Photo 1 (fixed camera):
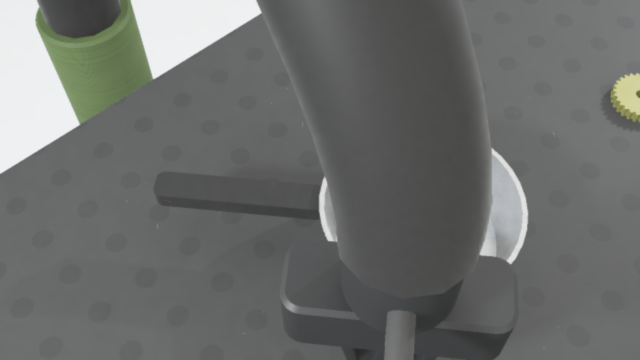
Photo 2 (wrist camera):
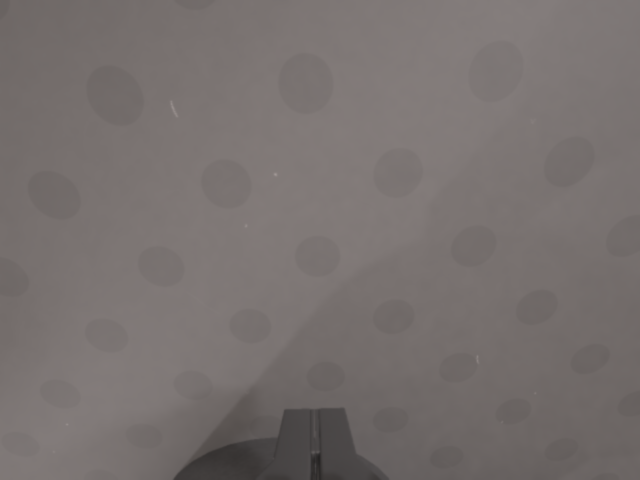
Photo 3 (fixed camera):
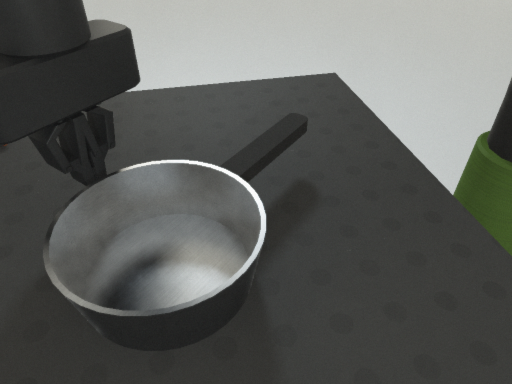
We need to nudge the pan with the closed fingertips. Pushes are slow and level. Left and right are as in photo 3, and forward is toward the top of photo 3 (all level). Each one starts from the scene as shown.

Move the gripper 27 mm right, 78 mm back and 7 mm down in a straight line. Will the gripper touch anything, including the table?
Yes

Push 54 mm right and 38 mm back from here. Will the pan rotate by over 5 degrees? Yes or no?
No

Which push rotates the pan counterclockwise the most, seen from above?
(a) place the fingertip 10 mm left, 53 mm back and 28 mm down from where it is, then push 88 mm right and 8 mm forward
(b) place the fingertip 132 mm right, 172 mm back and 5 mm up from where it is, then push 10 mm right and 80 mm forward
(b)

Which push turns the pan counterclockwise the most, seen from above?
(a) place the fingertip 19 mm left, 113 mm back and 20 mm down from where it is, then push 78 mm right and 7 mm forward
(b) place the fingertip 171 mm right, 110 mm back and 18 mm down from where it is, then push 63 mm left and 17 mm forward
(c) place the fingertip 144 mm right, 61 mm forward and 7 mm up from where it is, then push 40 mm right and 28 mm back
(a)

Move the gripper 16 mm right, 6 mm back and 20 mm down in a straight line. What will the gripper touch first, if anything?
Nothing

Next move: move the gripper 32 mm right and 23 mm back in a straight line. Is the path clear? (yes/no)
no
